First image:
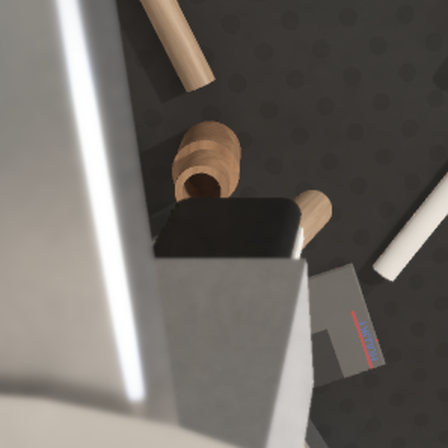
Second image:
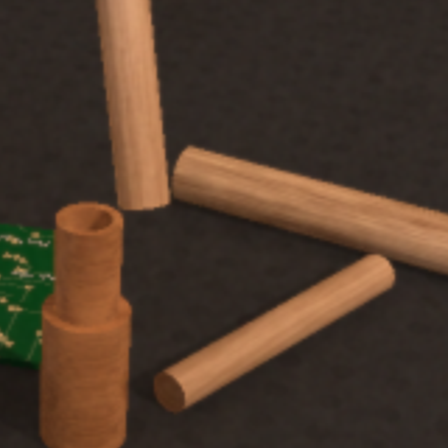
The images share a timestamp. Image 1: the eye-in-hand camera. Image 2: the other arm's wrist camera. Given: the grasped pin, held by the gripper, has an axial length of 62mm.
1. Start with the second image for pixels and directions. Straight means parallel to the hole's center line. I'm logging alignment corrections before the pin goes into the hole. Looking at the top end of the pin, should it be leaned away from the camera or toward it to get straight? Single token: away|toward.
toward

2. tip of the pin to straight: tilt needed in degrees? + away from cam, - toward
+18°

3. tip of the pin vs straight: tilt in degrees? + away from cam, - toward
-18°

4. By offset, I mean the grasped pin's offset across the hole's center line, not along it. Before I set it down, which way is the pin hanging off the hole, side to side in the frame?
Right

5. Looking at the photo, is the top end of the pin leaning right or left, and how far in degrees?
Left, 8°

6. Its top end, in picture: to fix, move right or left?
right

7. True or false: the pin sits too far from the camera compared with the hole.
False
